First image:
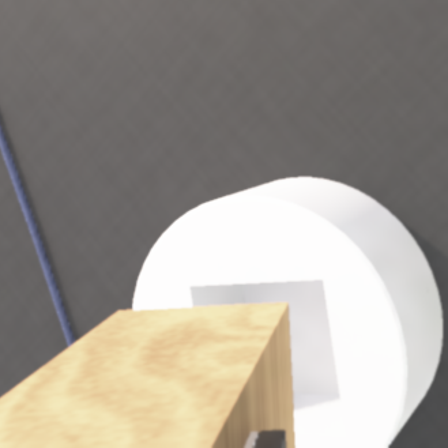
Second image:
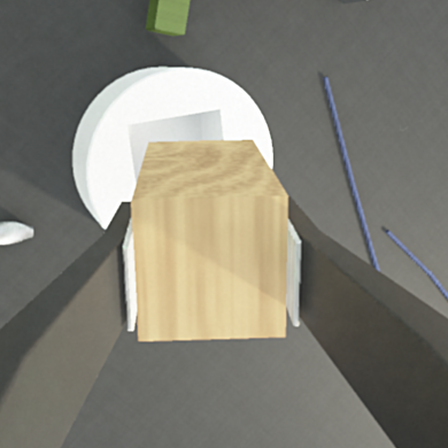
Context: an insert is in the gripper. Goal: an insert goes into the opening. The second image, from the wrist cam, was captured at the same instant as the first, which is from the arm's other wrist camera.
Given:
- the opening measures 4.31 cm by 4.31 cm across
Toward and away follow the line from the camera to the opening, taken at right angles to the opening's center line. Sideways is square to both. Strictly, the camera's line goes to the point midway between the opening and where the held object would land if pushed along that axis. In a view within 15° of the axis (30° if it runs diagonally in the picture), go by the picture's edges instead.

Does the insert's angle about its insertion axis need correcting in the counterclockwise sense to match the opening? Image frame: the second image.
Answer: Yes.
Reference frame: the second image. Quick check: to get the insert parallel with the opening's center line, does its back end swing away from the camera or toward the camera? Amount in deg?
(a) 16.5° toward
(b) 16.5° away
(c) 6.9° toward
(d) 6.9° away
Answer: b
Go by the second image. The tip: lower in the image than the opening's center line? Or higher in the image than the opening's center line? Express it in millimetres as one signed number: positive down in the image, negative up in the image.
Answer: 5.6
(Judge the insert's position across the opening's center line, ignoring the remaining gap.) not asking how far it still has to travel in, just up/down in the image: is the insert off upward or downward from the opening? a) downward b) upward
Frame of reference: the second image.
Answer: a
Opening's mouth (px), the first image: (265, 358)
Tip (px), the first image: (208, 390)
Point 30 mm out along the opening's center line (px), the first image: (200, 407)
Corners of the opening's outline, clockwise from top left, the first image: (188, 285), (323, 279), (346, 436), (211, 432)
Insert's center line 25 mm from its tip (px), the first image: (177, 437)
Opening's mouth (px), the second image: (181, 165)
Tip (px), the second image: (201, 190)
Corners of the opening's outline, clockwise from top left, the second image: (126, 124), (220, 108), (230, 201), (141, 222)
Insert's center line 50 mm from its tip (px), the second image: (207, 236)
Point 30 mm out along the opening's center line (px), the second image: (208, 177)
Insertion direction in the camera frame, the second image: [-0.37, -0.18, 0.91]
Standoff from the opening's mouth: 30.6 mm
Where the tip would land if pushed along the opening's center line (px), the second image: (175, 176)
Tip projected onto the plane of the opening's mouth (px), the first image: (273, 342)
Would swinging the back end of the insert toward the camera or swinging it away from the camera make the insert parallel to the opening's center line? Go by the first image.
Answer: Away
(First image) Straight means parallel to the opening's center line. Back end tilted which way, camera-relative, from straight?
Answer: Toward the camera.
